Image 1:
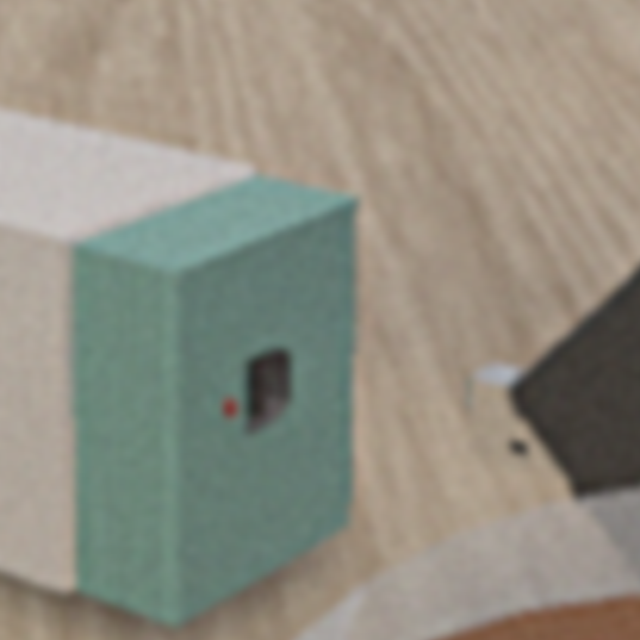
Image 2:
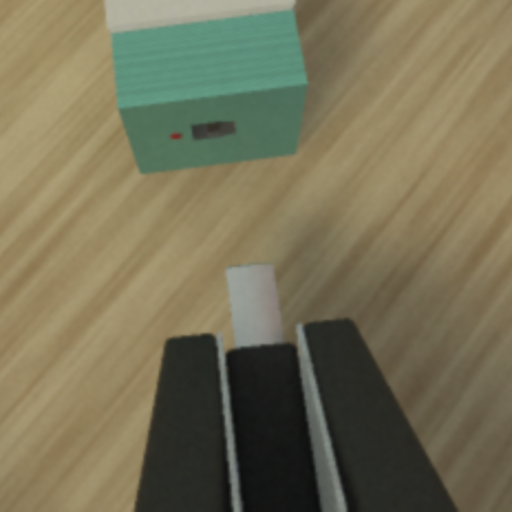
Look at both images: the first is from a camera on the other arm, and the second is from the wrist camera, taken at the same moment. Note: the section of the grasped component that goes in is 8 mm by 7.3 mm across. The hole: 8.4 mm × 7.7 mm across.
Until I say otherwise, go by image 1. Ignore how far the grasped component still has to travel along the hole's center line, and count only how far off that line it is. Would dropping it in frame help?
Yes
